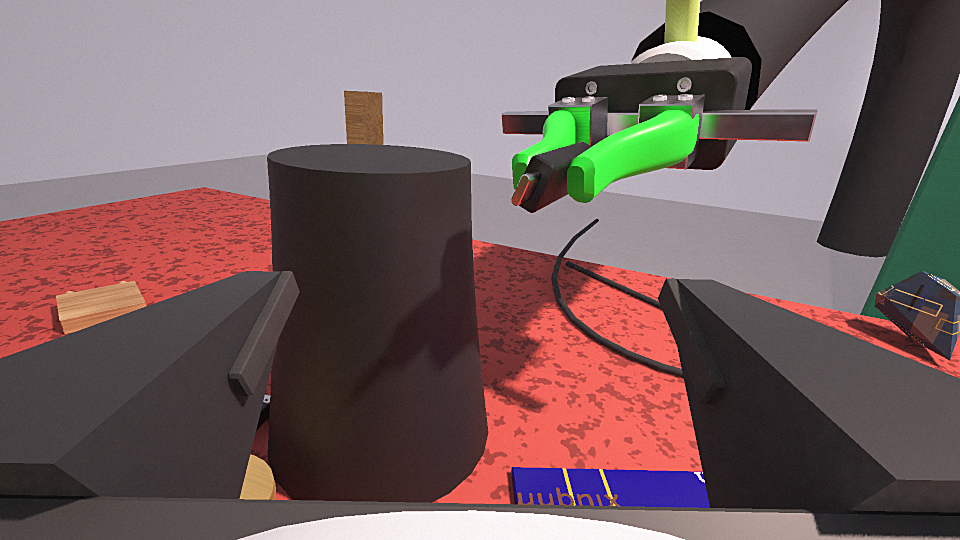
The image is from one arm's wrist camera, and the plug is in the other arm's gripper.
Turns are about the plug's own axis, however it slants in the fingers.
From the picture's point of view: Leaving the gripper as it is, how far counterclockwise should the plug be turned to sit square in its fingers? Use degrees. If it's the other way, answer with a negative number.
25
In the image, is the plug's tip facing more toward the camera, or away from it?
toward
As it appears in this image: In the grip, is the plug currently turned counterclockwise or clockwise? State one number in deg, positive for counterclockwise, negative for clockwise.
-25
